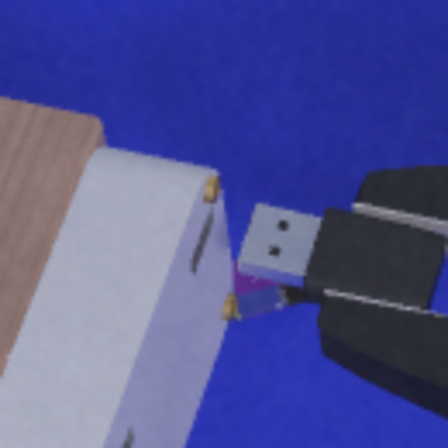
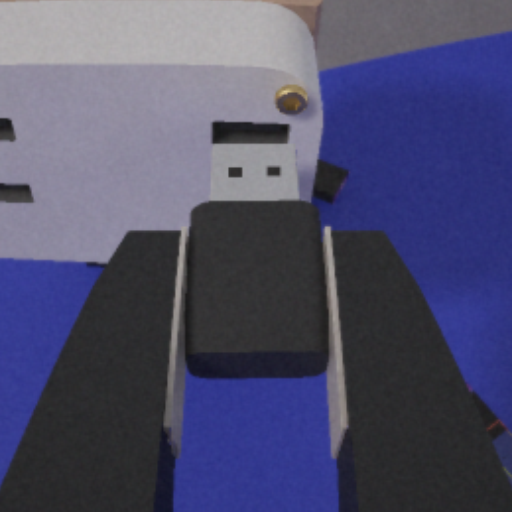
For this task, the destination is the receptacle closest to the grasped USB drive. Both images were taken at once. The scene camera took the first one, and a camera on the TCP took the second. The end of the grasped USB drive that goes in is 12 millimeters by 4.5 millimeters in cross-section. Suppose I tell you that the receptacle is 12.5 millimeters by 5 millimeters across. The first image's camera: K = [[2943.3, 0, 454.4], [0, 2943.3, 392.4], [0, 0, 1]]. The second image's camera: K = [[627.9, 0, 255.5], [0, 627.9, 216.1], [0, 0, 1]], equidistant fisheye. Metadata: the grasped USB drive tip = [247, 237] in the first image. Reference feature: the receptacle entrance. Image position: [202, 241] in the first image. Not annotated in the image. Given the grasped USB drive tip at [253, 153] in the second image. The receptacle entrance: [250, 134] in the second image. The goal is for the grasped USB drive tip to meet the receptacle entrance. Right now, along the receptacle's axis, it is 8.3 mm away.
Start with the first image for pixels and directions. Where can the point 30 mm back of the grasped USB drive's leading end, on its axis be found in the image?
[415, 276]
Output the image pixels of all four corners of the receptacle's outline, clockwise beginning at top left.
[211, 204], [214, 220], [193, 278], [190, 262]
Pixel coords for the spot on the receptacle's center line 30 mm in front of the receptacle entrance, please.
[368, 276]
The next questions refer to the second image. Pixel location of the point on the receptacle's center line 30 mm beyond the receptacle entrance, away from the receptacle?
[249, 288]
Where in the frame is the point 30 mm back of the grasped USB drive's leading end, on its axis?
[256, 338]
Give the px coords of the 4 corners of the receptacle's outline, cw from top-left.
[211, 121], [290, 124], [288, 147], [211, 144]
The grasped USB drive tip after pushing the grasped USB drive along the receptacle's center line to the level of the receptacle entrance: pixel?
[254, 117]
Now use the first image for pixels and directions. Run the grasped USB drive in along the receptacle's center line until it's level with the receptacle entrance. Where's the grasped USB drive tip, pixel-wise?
[201, 227]
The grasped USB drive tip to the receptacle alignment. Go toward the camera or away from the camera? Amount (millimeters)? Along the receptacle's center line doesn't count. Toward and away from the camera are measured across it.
Away, 3 mm
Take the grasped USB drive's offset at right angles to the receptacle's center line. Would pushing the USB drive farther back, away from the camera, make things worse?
No
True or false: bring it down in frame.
True
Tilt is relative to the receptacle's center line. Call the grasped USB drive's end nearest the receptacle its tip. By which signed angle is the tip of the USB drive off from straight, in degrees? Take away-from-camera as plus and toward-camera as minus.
-4°
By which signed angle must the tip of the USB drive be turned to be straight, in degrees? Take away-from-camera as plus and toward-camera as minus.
+4°
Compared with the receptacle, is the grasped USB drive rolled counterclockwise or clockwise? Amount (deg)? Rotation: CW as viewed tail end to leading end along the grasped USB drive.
Counterclockwise, 3°
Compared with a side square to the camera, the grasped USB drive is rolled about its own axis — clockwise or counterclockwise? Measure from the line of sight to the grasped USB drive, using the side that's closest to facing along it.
Clockwise
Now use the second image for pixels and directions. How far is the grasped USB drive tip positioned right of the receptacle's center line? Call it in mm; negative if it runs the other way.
+1
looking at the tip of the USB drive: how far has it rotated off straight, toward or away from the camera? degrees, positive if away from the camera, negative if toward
-4°
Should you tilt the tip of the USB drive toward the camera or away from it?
away
